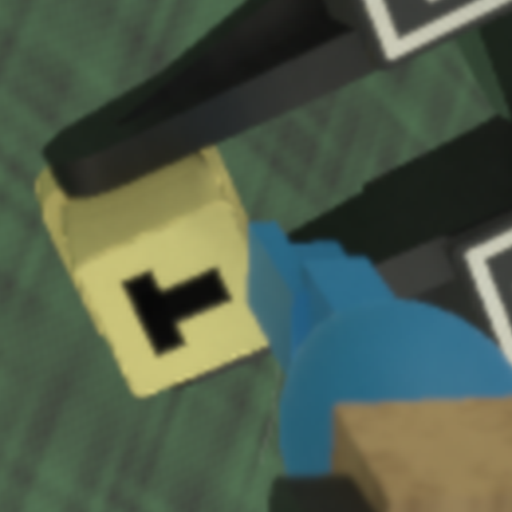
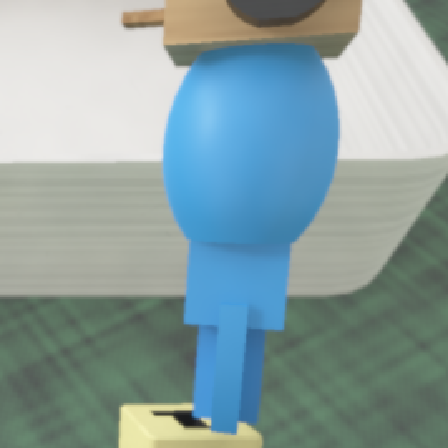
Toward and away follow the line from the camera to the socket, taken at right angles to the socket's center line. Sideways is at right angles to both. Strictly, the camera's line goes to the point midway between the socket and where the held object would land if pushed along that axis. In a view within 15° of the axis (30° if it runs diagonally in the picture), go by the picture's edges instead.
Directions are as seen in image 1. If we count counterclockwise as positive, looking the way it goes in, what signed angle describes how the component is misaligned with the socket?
-23°
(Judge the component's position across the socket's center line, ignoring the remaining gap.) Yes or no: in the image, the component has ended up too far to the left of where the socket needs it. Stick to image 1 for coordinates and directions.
No
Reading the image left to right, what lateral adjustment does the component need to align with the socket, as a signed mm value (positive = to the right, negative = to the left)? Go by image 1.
-10.8 mm
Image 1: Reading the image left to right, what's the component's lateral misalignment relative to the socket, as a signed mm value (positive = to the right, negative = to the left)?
+10.8 mm
